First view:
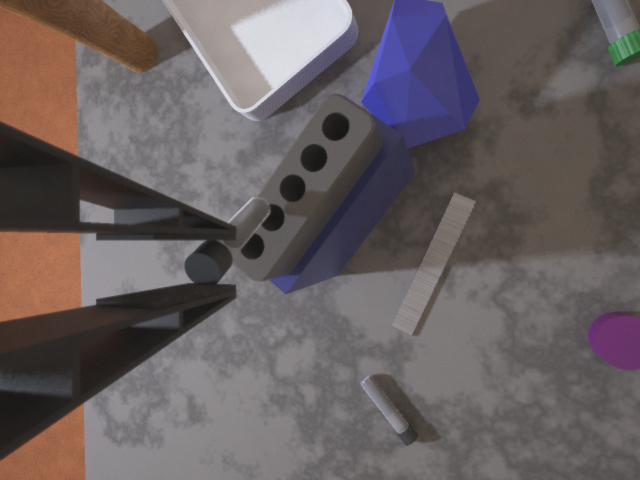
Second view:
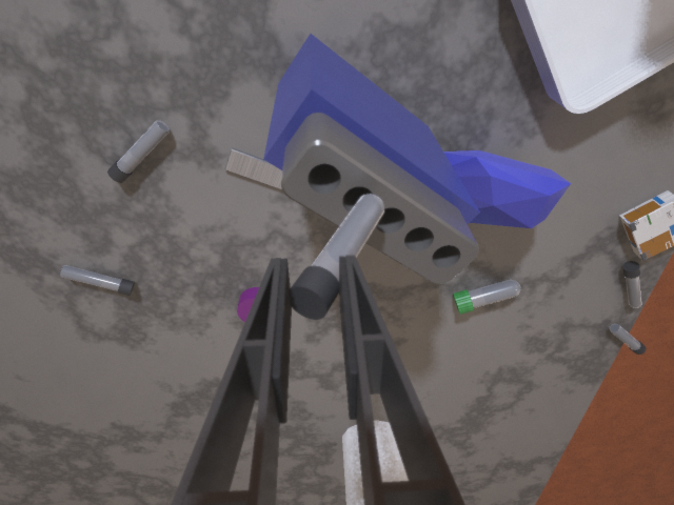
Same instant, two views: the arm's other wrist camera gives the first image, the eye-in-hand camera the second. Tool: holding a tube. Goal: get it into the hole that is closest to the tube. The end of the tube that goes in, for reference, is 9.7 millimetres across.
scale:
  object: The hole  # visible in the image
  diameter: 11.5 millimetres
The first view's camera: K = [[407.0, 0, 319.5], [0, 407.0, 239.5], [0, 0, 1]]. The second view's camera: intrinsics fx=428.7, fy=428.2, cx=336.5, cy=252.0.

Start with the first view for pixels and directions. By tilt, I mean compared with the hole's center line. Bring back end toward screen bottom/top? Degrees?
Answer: Toward screen top, 26°

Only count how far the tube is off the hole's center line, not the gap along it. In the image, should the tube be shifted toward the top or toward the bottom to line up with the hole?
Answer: Toward the bottom

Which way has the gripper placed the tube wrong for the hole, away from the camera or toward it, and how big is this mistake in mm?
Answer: Away from the camera, 3 mm.

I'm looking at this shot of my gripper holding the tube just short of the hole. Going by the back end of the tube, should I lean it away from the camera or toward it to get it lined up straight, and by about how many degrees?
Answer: Away from the camera, 7°
